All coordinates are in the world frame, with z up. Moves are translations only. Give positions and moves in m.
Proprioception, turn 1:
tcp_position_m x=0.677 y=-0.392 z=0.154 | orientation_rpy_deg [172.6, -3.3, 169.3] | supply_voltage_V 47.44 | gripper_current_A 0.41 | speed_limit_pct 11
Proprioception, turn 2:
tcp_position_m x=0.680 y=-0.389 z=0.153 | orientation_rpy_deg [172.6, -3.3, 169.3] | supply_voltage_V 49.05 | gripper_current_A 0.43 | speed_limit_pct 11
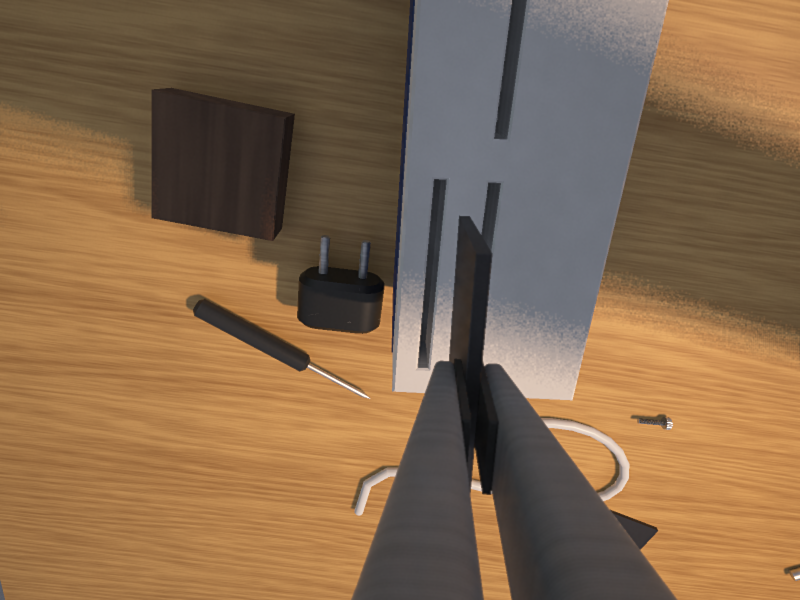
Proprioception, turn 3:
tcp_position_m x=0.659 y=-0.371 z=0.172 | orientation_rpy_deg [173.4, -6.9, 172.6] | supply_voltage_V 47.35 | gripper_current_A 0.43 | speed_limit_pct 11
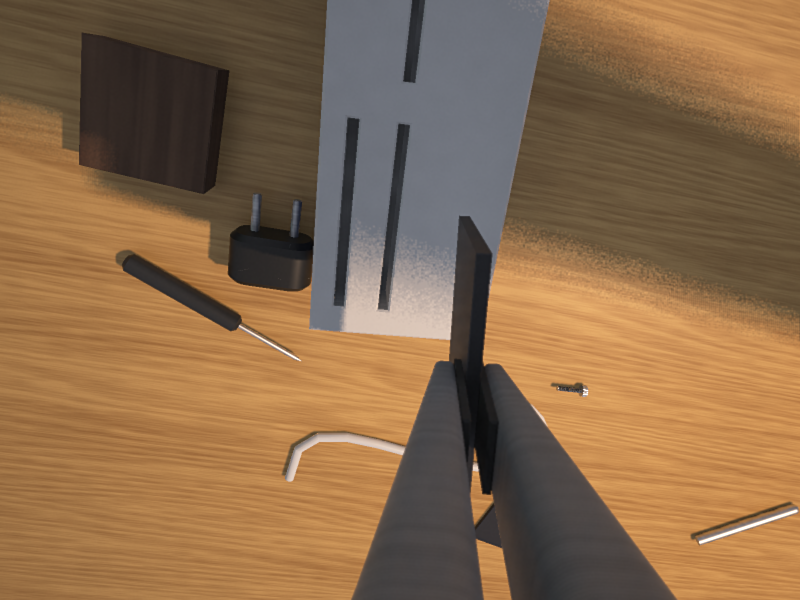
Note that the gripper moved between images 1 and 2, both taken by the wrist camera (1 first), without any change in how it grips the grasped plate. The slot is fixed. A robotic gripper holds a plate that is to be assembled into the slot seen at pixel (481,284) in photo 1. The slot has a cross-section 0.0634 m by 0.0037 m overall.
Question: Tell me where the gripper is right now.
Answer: x=0.659 y=-0.371 z=0.172
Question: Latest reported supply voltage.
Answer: 47.35 V
